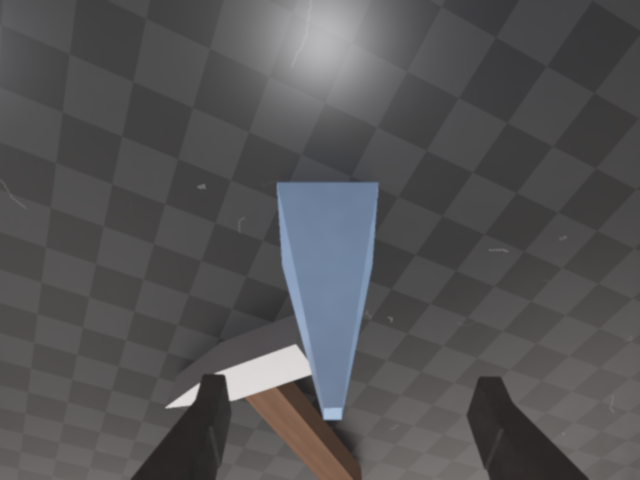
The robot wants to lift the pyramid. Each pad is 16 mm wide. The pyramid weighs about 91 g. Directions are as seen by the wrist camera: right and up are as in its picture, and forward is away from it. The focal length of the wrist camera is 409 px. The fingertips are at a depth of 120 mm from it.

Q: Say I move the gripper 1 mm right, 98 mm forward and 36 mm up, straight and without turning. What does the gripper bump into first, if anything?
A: The pyramid

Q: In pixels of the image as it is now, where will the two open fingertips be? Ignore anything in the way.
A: (271, 257) and (404, 258)

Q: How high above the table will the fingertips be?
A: 5 mm

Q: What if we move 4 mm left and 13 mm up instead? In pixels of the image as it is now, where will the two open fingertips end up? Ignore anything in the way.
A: (217, 349) and (459, 351)

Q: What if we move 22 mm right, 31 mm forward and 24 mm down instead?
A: (307, 427) and (500, 429)

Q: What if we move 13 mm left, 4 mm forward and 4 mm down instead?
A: (188, 403) and (422, 405)

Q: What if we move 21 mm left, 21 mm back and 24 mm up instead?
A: (121, 328) and (416, 330)
